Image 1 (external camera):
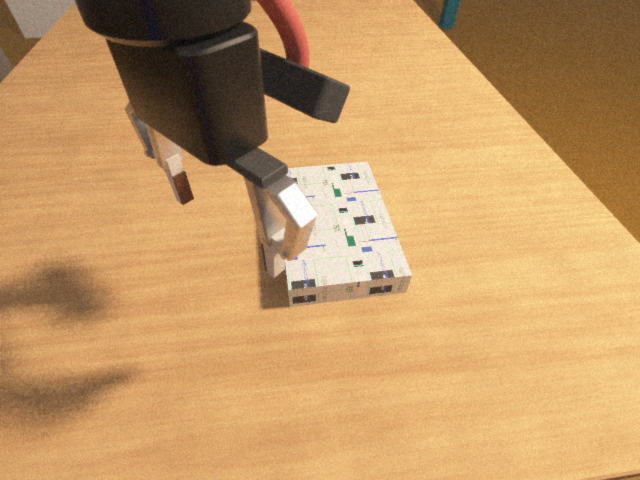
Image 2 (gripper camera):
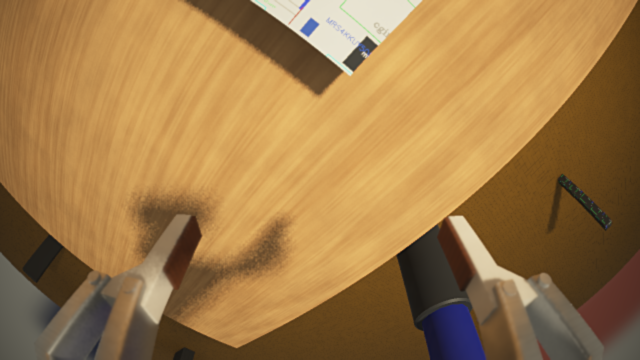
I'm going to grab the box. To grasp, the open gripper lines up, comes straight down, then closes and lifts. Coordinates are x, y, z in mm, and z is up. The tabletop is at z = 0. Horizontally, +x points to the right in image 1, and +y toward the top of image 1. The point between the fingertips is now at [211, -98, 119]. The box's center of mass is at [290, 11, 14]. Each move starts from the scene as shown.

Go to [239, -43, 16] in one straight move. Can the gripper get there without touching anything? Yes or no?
No

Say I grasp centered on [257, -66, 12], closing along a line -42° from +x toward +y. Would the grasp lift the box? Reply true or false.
false

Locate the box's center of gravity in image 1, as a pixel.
[333, 224]

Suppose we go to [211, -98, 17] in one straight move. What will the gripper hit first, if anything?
Nothing

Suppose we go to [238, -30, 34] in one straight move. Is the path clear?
Yes
